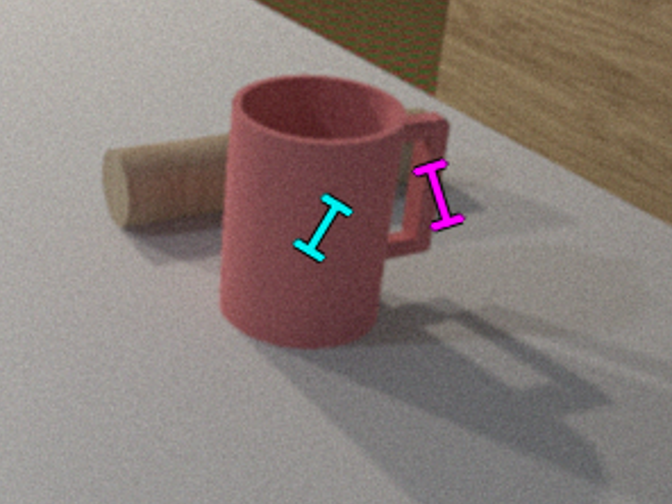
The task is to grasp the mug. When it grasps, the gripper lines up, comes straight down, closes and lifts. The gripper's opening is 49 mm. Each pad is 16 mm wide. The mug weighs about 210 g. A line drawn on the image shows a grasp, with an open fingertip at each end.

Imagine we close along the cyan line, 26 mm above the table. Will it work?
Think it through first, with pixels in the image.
Open fingertips: (309, 250) and (336, 204)
Way in: clear.
The fingers overlap it by 72 mm from their tips.
Width at the pads: 5 mm
Once gripped, the pads press on it head-on.
Weight: about 210 g
Center of mass: (319, 220), 30 mm horizontally from the middle of where it's gripped
The pads can hold that.
Answer: Yes.
